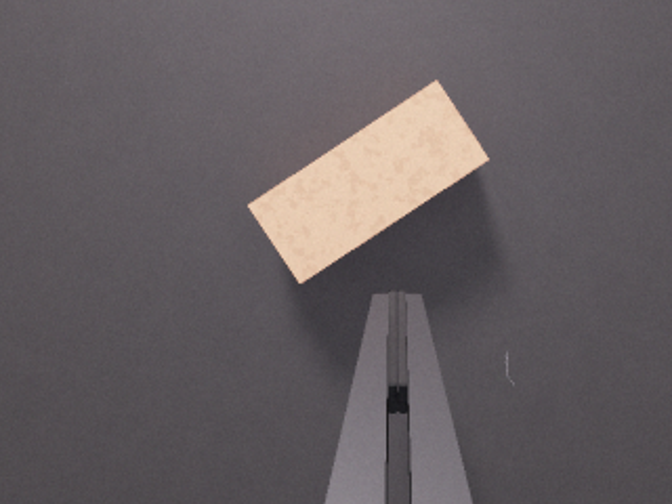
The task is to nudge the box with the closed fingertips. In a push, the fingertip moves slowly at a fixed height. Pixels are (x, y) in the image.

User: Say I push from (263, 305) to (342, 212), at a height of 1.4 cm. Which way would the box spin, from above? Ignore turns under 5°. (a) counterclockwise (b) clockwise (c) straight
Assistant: c
